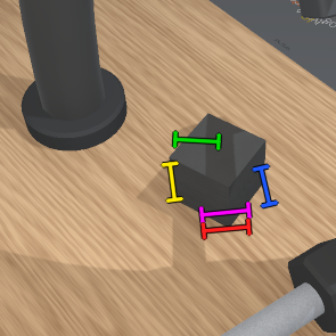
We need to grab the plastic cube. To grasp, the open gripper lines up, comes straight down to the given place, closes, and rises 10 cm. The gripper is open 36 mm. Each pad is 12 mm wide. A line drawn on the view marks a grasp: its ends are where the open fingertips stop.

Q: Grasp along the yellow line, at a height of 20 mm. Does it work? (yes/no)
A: no
